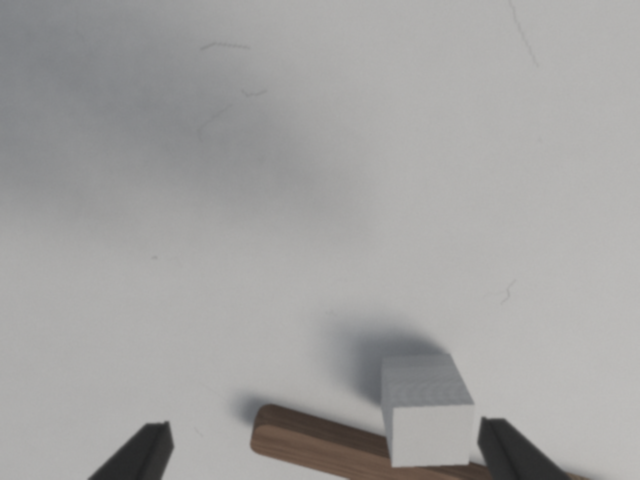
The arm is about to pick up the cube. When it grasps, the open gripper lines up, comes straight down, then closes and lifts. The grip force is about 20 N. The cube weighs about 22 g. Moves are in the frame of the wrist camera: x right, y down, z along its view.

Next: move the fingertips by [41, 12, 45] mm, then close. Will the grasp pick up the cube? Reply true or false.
false
